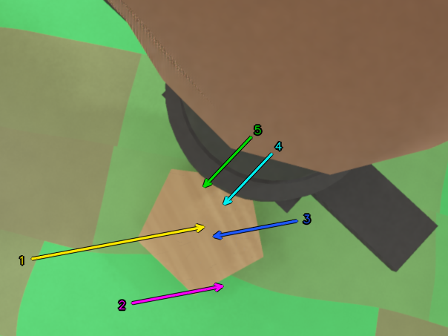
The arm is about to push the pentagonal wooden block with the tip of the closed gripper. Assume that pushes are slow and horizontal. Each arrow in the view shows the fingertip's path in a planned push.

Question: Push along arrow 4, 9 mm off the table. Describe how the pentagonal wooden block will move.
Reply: It slides along with almost no turn.
